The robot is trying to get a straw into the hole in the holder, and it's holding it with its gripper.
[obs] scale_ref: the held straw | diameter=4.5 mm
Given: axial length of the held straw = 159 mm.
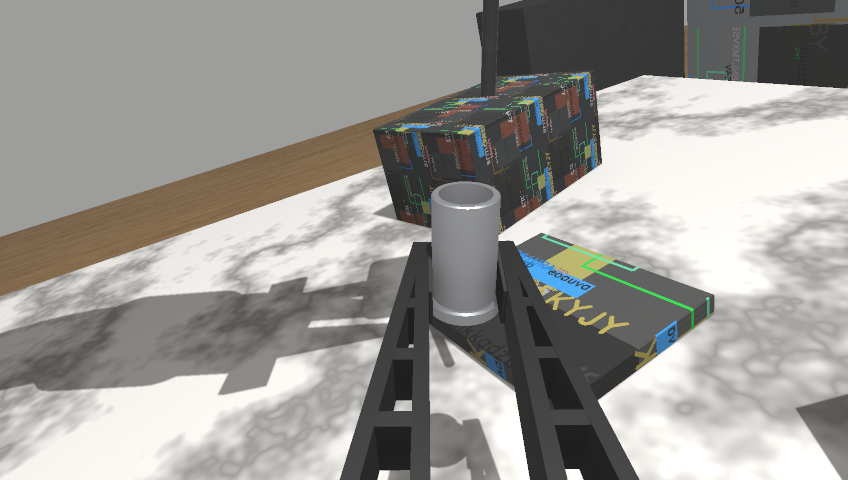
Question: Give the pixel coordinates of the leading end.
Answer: (487, 95)
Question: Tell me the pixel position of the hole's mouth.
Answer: (465, 193)
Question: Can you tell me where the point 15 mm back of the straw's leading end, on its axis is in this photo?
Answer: (489, 42)
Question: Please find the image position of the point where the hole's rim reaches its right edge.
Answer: (493, 194)
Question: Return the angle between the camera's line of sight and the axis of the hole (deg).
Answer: 67.4°
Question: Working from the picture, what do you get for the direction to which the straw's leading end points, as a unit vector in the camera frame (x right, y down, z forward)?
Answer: [0.01, 0.93, 0.36]
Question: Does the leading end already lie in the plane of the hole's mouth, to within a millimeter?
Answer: no
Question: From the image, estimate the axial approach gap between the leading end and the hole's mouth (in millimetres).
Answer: 17.9 mm
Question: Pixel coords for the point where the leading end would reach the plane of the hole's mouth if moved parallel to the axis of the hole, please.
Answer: (485, 153)
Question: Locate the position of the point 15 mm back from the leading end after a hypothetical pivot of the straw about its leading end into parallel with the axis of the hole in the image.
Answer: (490, 43)
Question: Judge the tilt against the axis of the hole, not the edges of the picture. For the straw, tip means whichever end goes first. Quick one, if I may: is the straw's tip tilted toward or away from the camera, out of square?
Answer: Toward
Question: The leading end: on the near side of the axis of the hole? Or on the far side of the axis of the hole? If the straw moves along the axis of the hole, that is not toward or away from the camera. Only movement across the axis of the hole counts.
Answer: far side
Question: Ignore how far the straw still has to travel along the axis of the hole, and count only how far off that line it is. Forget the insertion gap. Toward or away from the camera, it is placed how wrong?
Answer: Too far away from the camera
